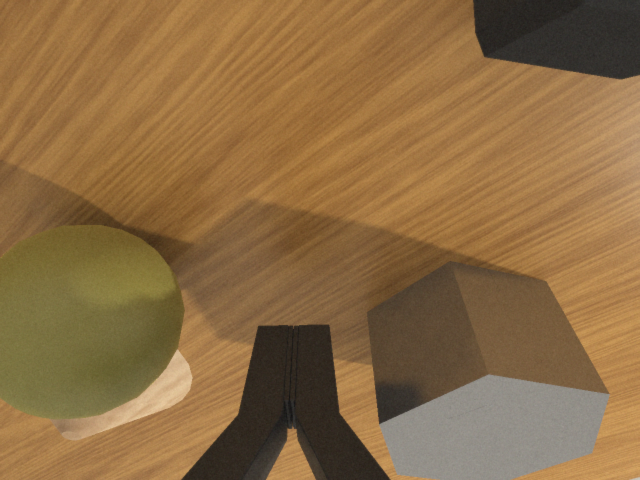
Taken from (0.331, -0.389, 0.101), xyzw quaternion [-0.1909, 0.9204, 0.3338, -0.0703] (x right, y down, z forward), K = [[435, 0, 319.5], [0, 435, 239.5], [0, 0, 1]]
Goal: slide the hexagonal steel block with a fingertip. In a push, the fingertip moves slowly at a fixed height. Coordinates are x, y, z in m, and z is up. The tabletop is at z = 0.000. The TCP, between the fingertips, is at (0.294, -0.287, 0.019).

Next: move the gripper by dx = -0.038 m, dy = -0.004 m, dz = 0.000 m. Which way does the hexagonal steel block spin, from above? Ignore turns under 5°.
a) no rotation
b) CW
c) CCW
a
